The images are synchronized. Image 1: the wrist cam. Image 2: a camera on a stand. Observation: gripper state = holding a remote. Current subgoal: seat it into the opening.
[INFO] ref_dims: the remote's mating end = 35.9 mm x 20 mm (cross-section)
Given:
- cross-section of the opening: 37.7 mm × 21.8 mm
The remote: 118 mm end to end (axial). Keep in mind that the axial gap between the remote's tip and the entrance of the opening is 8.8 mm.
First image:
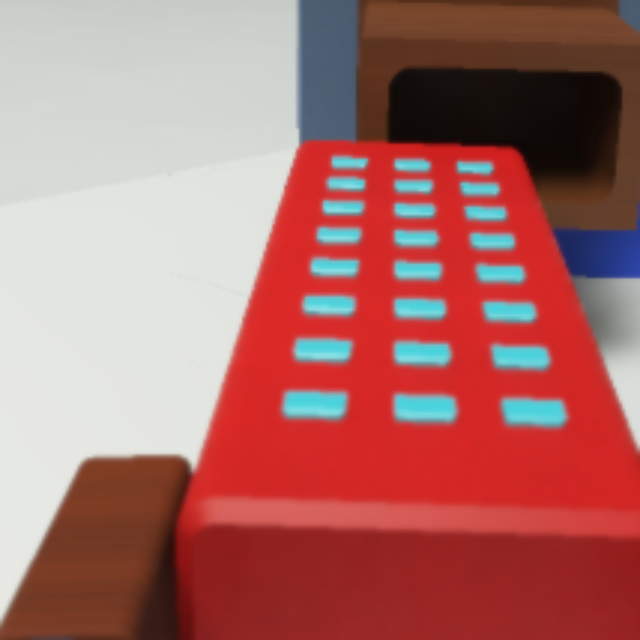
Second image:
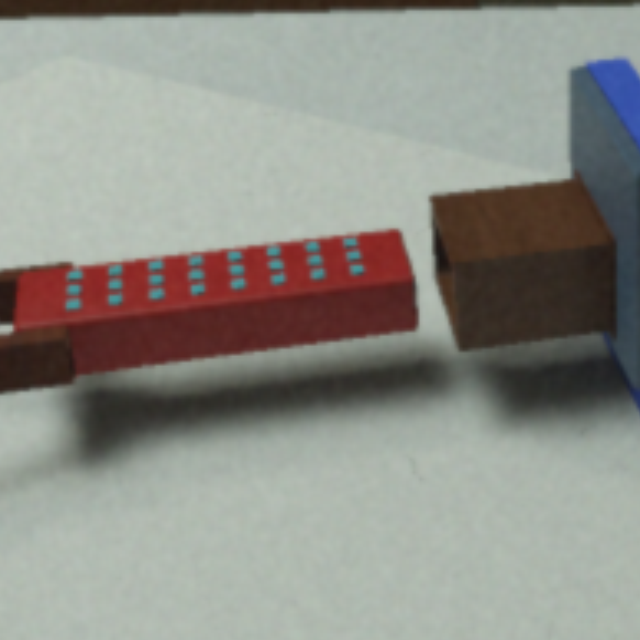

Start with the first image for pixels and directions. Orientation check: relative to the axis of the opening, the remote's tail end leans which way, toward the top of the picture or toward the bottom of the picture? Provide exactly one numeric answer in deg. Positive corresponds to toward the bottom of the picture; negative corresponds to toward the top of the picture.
0
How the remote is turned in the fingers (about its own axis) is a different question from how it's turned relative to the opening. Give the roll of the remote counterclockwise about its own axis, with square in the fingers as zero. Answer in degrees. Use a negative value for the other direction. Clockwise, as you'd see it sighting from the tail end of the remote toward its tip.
-4
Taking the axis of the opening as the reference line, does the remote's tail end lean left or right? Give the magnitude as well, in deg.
0°
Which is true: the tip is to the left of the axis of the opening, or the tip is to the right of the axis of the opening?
Left
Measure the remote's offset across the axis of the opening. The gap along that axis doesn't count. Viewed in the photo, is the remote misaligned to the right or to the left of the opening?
Left
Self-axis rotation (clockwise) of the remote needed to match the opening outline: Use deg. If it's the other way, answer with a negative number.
-1
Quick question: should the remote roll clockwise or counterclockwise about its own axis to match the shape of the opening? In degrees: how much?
1° counterclockwise
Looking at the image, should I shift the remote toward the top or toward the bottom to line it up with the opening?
Shift it toward the top of the image.
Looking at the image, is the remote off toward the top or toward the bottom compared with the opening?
It's off toward the bottom of the image.
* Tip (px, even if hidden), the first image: x=408, y=204
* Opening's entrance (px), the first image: x=503, y=136
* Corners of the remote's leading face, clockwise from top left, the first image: x=303, y=145, x=516, y=154, x=508, y=260, x=302, y=252
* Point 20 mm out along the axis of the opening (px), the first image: x=513, y=166
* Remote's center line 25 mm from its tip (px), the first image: x=409, y=251
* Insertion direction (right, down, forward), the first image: [-0.01, -0.38, 0.92]
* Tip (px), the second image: x=410, y=278
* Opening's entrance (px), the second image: x=443, y=271
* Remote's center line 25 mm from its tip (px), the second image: x=331, y=288
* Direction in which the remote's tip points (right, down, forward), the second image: [0.96, -0.12, 0.24]
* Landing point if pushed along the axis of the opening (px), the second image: x=437, y=274
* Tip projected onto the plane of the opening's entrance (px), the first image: x=407, y=189
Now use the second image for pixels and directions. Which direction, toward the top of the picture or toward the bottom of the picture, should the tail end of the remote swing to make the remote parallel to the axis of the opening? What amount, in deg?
0°
